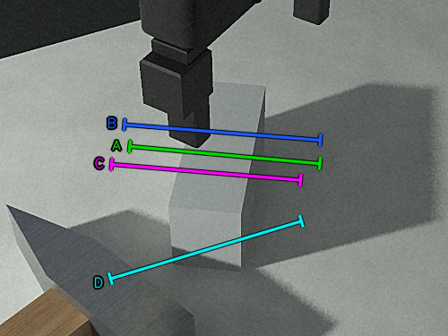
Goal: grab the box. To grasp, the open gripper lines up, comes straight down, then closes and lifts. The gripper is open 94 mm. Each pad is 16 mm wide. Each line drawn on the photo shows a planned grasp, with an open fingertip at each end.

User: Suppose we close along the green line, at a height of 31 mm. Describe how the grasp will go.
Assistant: It's held firmly, and lifts cleanly.
